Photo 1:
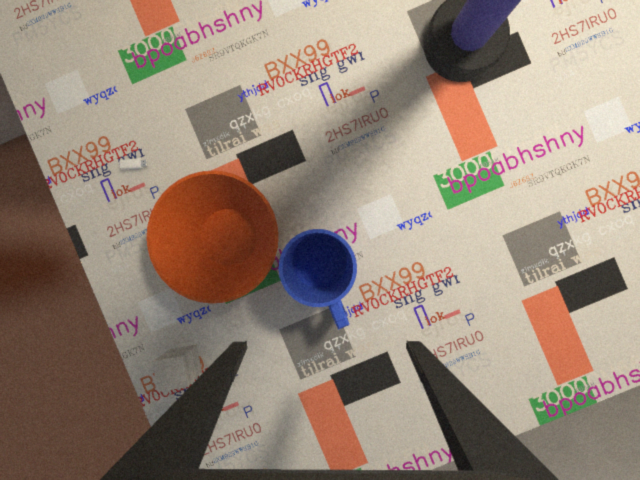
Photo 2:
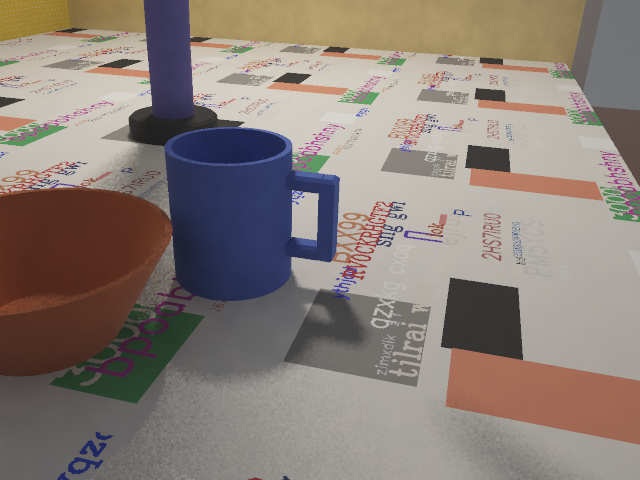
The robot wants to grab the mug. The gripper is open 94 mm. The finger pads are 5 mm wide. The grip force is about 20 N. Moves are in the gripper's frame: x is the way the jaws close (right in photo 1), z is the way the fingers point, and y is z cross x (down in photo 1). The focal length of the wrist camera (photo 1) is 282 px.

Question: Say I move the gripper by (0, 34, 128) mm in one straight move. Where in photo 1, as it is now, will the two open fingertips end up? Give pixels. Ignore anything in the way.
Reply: (281, 297) and (370, 297)

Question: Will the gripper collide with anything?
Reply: No.

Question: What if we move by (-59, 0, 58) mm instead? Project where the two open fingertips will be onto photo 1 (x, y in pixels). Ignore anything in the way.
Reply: (192, 299) and (310, 298)

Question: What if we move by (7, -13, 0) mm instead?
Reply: (258, 324) and (420, 323)
